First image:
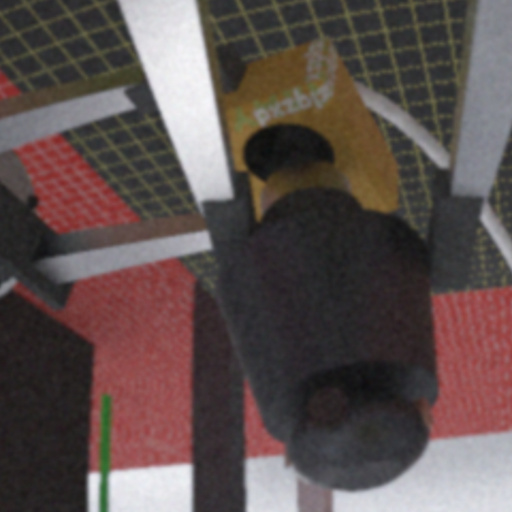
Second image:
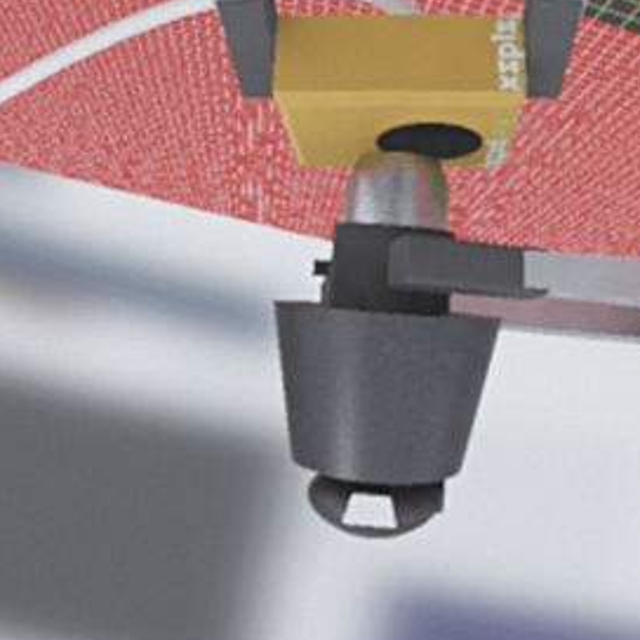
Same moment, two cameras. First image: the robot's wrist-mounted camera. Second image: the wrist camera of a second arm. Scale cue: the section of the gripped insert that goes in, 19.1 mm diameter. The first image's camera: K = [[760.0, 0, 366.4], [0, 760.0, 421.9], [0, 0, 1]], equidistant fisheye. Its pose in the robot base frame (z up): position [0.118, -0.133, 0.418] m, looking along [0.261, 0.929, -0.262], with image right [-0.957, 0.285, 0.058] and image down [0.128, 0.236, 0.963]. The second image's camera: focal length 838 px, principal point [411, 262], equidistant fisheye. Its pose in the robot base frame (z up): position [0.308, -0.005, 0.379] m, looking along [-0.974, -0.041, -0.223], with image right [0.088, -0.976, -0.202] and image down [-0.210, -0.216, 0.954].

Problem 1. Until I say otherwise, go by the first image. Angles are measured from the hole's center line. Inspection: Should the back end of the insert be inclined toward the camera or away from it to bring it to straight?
The back end should be inclined 2° away from the camera.
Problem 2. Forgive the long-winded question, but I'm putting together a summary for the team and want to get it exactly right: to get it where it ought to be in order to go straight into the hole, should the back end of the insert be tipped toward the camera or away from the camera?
Away
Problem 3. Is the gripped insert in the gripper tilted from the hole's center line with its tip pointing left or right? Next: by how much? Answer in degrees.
Left, 12 degrees
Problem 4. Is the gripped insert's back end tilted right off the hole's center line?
Yes
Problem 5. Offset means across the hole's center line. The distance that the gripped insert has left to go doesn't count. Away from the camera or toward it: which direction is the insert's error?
Away from the camera.
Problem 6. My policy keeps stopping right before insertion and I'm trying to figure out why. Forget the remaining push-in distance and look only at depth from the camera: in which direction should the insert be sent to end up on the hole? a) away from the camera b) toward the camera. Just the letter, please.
b
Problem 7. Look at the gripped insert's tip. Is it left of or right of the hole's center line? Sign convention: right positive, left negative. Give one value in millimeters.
3.4
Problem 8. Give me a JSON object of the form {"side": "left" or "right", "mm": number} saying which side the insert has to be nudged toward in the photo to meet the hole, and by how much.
{"side": "left", "mm": 3.4}
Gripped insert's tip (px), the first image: [302, 181]
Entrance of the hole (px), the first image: [288, 157]
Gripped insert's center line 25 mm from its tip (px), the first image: [321, 271]
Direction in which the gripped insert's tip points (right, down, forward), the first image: [-0.20, -0.88, 0.43]
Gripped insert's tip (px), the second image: [400, 158]
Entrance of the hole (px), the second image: [429, 142]
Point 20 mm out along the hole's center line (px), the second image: [429, 249]
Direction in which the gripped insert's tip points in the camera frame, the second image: [0.08, -1.00, 0.02]
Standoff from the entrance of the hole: 2.8 mm
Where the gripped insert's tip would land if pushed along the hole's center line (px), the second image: [400, 144]
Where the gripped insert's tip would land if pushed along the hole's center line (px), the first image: [303, 171]
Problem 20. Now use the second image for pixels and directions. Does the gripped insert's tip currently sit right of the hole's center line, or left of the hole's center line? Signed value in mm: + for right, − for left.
-5.3
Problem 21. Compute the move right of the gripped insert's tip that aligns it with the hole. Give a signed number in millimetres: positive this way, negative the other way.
5.3
